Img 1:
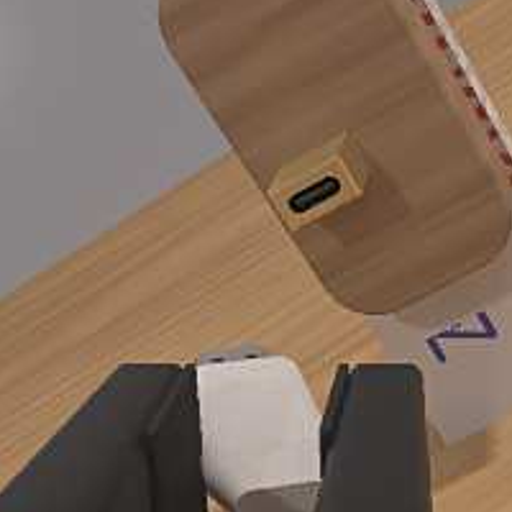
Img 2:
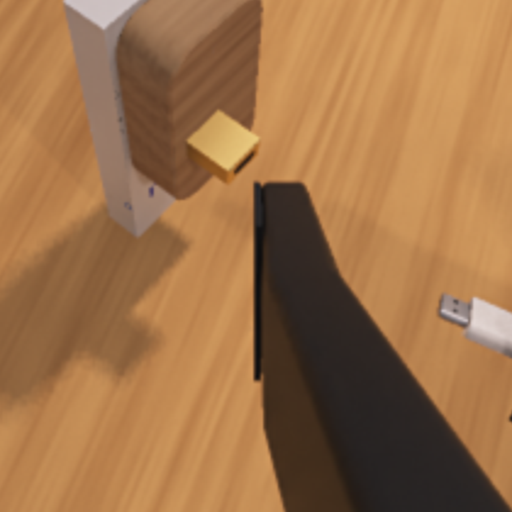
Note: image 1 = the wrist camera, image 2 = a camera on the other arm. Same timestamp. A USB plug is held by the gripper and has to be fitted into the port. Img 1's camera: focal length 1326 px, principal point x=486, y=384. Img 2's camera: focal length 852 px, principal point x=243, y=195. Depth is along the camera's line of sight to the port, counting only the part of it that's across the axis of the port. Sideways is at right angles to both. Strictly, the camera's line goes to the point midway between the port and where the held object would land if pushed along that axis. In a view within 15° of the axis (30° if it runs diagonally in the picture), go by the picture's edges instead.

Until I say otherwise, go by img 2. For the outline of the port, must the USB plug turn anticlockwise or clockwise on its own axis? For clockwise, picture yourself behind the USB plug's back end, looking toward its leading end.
anticlockwise

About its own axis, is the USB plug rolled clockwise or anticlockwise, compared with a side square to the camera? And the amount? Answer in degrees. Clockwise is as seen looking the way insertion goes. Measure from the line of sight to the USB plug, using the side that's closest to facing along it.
Can't tell exactly from this view: probably between 28° anticlockwise and 60° anticlockwise. A closer look or another angle would help.

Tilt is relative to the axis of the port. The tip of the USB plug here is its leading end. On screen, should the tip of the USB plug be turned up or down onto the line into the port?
up

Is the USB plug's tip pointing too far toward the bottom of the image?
Yes

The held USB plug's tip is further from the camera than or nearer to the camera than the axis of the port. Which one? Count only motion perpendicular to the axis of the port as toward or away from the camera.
nearer

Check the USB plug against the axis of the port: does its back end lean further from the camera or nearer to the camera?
further
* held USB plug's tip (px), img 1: x=231, y=358
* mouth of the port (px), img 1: x=314, y=195
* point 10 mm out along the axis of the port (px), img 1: x=306, y=216
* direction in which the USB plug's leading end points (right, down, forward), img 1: [-0.30, -0.38, 0.88]
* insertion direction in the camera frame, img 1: [0.00, -0.44, 0.90]
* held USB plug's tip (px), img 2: x=440, y=304
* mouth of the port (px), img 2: x=244, y=162
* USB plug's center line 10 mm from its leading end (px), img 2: x=479, y=321
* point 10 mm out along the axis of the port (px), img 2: x=274, y=184
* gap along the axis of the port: 60.5 mm
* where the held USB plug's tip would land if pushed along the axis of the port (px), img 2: x=240, y=163
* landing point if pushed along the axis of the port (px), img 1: x=299, y=191

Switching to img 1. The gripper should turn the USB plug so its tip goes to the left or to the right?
So the tip goes to the right.
